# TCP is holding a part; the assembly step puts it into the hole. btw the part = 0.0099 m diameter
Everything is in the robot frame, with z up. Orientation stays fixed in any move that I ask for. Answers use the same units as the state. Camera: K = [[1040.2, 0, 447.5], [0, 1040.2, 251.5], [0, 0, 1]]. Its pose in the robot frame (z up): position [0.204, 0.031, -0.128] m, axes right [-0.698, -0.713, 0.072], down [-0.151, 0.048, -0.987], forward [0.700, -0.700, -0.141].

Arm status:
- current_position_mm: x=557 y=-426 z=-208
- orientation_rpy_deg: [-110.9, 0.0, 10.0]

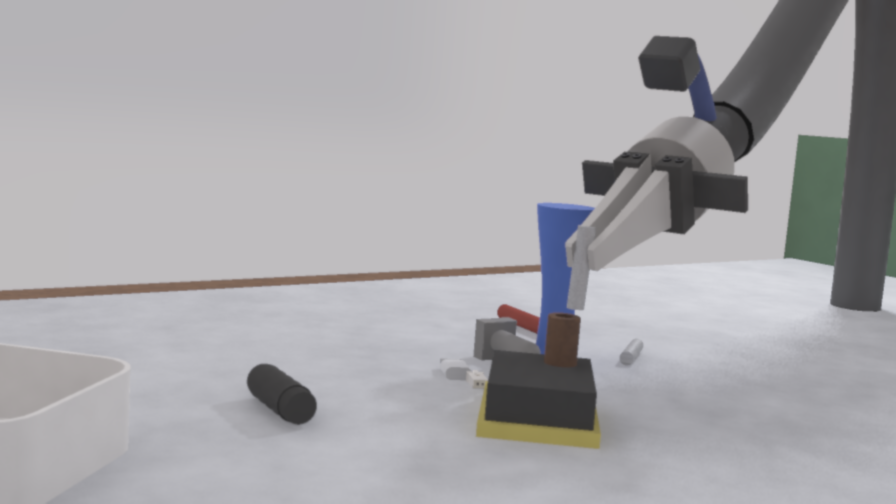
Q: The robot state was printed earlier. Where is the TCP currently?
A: x=557 y=-426 z=-208
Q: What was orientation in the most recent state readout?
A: [-110.9, 0.0, 10.0]
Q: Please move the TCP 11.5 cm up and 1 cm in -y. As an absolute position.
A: x=557 y=-436 z=-93
